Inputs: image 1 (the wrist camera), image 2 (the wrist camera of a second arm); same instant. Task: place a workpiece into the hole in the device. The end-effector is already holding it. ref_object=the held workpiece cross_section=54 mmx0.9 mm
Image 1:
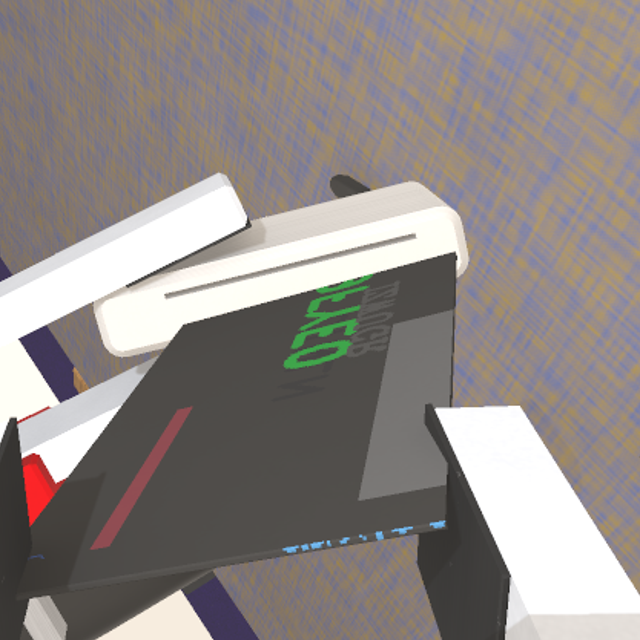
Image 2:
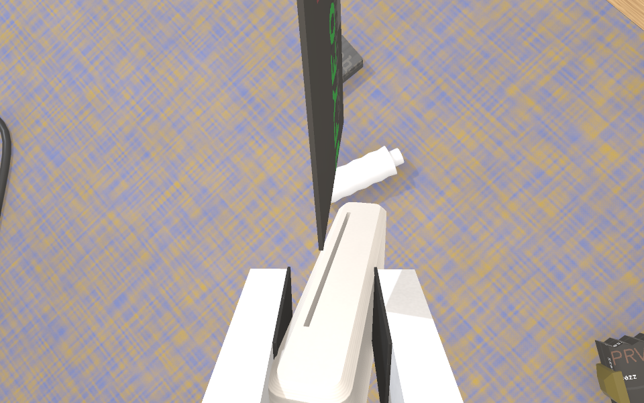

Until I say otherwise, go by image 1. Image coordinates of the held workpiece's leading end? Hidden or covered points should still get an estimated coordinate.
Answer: [313, 291]
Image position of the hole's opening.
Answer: [288, 266]
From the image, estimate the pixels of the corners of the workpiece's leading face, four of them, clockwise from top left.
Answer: [189, 322], [447, 252], [449, 257], [191, 326]
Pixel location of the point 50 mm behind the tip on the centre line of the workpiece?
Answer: [258, 412]
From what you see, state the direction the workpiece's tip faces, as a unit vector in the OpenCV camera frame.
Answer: [0.26, -0.30, 0.92]
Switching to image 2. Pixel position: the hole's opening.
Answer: [332, 257]
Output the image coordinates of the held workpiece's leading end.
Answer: [333, 174]
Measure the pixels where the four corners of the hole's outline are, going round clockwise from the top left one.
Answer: [346, 213], [350, 213], [310, 323], [304, 322]
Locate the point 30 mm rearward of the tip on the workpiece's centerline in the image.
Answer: [328, 55]
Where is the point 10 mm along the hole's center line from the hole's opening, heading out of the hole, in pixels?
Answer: [331, 224]
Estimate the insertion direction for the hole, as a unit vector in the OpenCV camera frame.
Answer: [0.03, 0.90, 0.43]
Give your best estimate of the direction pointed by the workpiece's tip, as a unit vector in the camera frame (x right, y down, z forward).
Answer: [0.06, 0.78, 0.63]
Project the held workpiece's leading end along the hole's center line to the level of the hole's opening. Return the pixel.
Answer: [334, 250]
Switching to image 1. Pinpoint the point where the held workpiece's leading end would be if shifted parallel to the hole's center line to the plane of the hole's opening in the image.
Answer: [304, 263]
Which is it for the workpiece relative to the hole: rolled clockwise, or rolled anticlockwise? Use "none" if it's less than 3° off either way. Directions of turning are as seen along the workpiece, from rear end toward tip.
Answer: Anticlockwise
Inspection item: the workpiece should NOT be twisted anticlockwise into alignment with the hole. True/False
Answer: True
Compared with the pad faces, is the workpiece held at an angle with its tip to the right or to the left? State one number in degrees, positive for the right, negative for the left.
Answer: +15
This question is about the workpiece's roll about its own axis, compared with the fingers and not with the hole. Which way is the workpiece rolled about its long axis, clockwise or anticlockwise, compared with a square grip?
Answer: Anticlockwise
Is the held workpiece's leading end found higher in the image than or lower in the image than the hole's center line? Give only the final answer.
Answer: Higher
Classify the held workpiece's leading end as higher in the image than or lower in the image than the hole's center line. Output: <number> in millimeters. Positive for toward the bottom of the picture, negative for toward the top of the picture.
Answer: -0.8
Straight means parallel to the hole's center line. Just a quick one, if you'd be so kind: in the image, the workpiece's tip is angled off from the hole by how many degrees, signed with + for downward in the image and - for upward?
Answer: -5°
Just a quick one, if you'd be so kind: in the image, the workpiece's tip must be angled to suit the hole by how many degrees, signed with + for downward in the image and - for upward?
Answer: +5°
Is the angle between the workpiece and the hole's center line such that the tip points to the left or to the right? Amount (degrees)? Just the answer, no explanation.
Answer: Right, 13°
